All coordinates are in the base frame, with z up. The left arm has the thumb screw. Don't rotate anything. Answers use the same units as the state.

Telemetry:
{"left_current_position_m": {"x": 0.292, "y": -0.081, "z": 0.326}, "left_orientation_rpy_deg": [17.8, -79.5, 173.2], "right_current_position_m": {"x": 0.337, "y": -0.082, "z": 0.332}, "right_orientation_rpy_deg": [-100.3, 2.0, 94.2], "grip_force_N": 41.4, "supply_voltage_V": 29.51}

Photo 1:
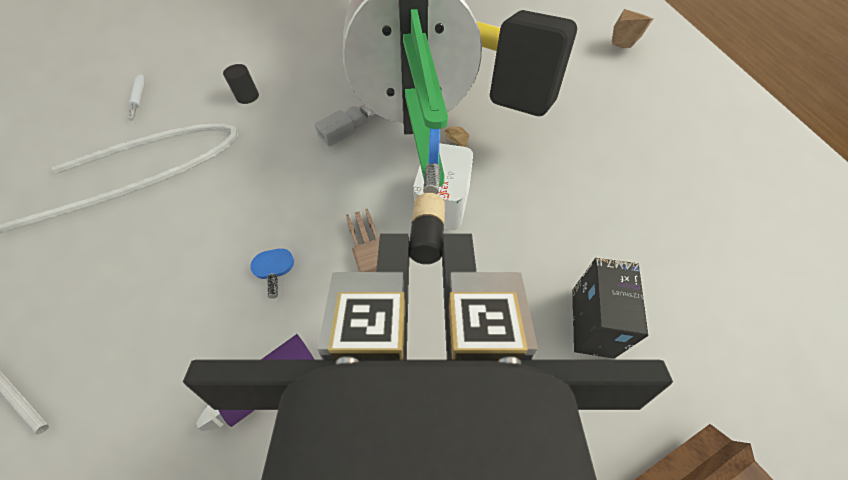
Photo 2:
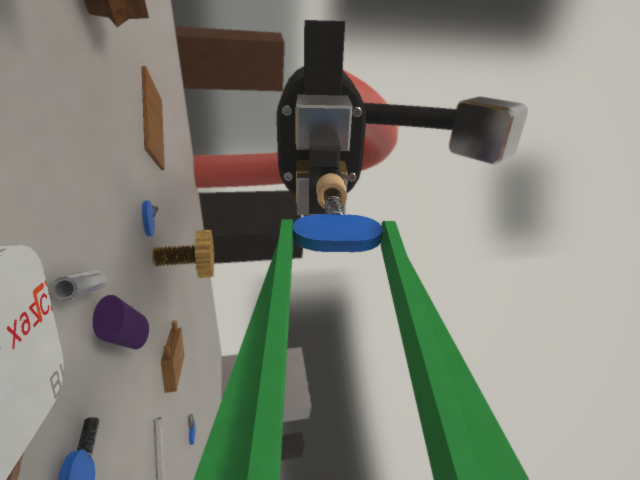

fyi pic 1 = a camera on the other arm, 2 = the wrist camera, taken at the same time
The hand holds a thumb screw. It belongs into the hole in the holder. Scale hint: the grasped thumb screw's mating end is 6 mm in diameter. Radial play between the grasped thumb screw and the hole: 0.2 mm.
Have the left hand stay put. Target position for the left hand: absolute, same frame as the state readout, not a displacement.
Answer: {"x": 0.292, "y": -0.081, "z": 0.326}
